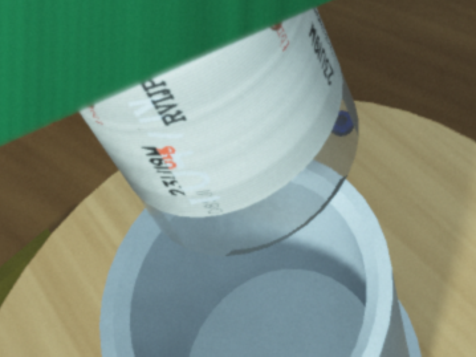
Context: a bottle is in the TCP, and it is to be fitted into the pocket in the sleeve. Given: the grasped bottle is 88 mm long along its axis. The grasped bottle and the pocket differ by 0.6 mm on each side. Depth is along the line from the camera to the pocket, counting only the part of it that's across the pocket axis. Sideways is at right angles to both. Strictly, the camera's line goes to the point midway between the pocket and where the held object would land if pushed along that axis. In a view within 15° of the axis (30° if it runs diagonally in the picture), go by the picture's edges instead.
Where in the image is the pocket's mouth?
(244, 283)
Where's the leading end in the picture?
(253, 152)
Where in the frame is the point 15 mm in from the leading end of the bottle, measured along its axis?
(221, 90)
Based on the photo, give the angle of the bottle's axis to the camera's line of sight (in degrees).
41.9
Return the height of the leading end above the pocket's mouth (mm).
10.6
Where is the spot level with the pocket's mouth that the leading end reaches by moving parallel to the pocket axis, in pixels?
(266, 188)
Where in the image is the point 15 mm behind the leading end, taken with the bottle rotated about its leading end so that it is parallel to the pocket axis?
(233, 94)
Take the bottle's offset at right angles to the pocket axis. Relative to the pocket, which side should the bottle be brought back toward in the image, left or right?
Left
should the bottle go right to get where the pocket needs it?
no
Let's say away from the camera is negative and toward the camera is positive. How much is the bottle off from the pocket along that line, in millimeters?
-12.6 mm
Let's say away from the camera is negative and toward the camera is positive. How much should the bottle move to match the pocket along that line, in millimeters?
+12.6 mm
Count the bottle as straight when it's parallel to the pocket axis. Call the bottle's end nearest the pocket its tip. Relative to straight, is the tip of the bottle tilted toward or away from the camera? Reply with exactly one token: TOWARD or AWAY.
TOWARD
